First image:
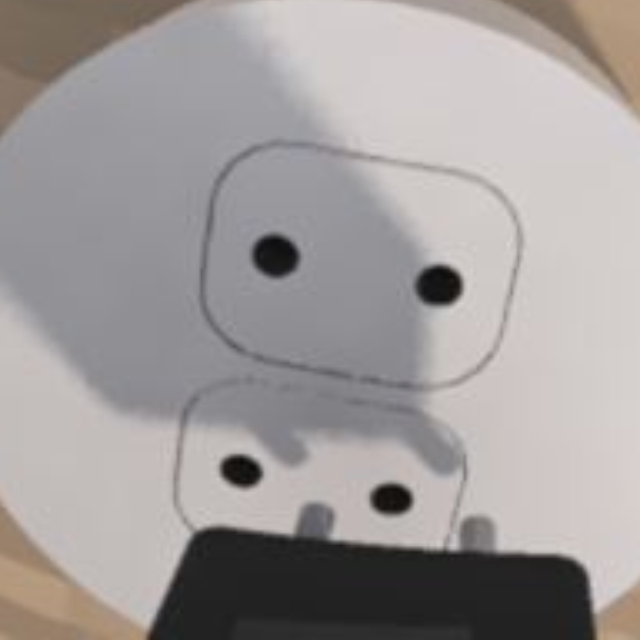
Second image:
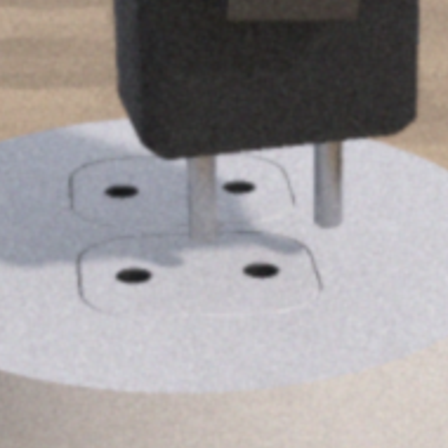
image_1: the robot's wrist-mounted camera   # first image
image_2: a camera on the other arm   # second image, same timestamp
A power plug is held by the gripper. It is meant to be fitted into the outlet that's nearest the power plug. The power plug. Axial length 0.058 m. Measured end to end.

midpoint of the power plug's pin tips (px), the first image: [397, 520]
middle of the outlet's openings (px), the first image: [316, 486]
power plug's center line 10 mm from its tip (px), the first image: [390, 572]
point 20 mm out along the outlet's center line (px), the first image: [294, 584]
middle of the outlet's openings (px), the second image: [197, 273]
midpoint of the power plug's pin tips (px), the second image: [266, 231]
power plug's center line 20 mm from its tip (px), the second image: [264, 106]
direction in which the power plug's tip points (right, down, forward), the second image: [0.03, 0.88, 0.47]
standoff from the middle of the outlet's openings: 6 mm
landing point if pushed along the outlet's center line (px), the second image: [265, 267]
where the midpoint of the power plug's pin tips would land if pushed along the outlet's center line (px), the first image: [399, 493]

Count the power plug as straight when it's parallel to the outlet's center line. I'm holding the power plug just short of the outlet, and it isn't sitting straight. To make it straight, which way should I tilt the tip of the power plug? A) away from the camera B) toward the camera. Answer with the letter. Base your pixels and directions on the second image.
B

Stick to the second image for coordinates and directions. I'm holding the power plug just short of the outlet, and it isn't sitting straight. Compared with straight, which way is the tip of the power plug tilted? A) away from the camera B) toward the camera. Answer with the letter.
A

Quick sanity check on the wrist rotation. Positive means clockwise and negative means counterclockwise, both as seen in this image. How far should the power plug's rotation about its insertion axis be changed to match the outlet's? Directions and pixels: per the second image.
7°

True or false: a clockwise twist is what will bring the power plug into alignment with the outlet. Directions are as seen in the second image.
True

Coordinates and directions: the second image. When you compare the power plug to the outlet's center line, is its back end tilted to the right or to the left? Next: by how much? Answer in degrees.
1° left

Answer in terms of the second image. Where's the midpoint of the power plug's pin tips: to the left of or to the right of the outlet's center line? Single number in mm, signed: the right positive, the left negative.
10

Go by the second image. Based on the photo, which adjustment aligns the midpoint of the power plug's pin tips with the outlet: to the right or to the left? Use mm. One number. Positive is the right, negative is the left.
-10

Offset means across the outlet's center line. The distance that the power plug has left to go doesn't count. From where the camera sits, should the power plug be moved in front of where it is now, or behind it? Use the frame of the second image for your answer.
in front

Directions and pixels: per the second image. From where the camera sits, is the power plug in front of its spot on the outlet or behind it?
behind
